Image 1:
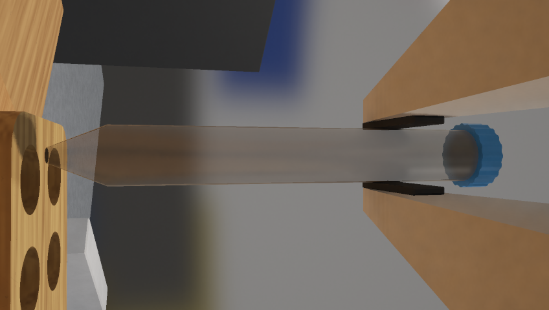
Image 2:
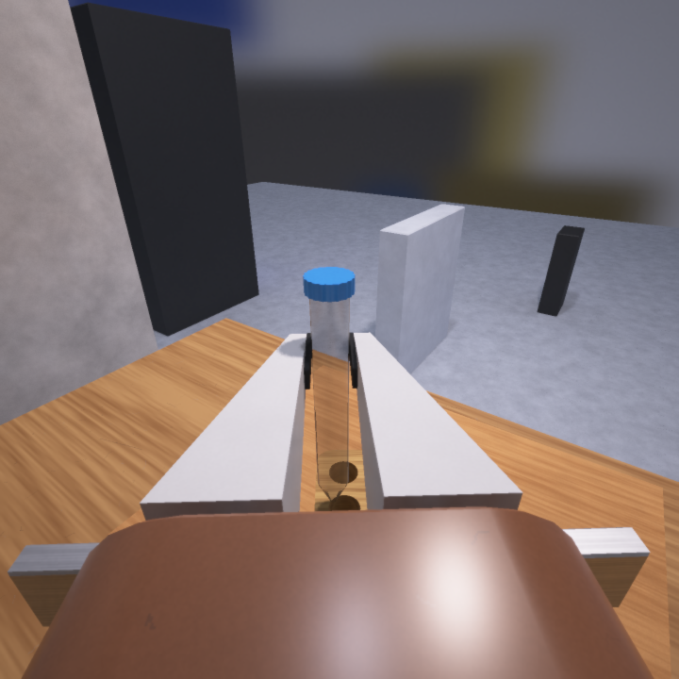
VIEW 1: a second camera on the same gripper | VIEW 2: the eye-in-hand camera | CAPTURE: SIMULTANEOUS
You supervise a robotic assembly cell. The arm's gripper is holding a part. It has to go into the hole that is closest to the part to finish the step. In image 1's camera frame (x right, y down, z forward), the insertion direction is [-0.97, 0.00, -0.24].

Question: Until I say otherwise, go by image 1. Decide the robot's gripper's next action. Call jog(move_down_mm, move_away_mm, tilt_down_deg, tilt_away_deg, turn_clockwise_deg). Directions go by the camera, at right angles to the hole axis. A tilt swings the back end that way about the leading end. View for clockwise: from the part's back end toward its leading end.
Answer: jog(5.4, -3.6, 0, 0, 0)
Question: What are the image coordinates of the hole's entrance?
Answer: (31, 179)
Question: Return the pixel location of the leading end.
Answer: (46, 155)
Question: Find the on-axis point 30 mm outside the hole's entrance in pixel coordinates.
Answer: (171, 178)
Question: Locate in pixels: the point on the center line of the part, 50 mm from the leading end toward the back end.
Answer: (261, 155)
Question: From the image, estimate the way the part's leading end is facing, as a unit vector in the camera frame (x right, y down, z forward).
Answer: [-0.97, 0.00, -0.24]
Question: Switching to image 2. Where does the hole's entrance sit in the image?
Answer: (344, 508)
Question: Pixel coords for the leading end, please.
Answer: (333, 498)
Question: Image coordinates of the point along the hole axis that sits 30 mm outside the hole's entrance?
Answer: (344, 463)
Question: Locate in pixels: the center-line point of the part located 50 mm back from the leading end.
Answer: (331, 418)
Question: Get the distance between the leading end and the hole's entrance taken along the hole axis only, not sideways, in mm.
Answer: 2.3 mm
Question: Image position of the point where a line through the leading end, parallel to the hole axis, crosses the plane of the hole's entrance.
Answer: (333, 502)
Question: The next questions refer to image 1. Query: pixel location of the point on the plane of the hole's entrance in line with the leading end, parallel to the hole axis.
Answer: (35, 155)
